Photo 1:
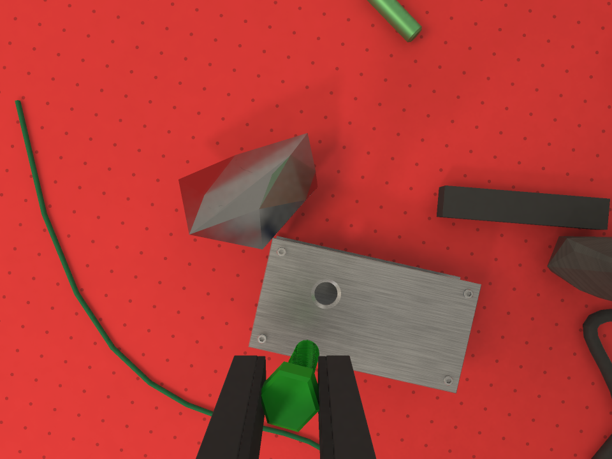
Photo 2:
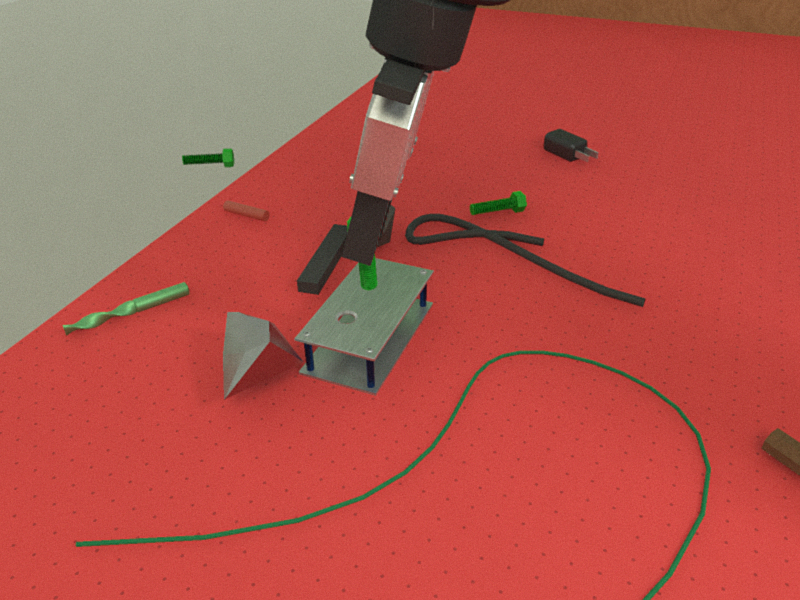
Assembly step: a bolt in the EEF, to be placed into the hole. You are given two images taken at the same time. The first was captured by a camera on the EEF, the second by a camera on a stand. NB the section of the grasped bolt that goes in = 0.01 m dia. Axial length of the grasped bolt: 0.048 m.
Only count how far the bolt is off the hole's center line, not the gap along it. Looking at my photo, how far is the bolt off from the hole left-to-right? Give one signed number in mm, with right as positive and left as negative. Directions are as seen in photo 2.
+15 mm
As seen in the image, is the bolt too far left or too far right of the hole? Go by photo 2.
Too far right
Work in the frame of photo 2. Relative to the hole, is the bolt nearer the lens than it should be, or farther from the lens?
Nearer
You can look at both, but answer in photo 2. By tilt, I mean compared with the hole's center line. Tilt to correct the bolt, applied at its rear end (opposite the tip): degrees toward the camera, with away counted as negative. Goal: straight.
-6°
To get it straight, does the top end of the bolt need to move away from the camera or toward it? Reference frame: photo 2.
Away
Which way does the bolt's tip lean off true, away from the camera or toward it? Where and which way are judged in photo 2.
Away
